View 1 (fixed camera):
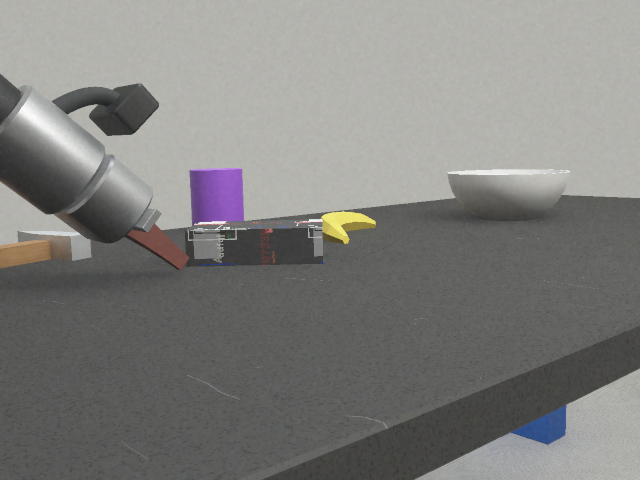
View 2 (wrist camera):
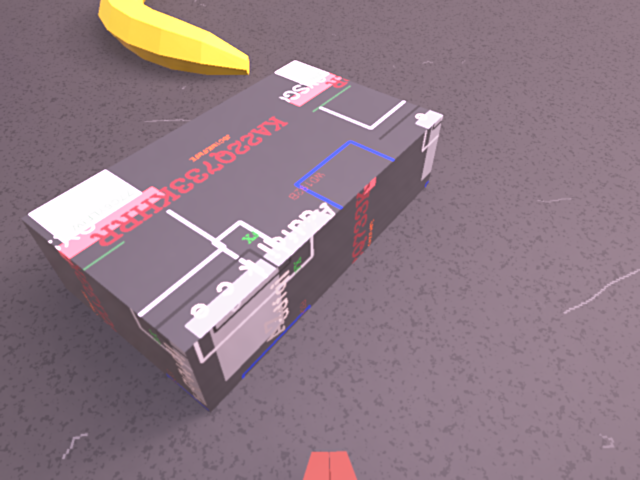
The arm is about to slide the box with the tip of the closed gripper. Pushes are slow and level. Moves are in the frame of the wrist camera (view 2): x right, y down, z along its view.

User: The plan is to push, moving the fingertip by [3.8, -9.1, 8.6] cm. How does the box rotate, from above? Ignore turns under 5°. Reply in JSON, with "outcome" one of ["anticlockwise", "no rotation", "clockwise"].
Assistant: {"outcome": "anticlockwise"}

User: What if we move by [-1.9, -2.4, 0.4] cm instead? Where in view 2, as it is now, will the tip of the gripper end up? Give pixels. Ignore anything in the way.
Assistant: [252, 369]

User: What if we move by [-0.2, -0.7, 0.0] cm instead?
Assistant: [320, 444]

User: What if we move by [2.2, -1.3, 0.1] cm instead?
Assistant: [420, 419]
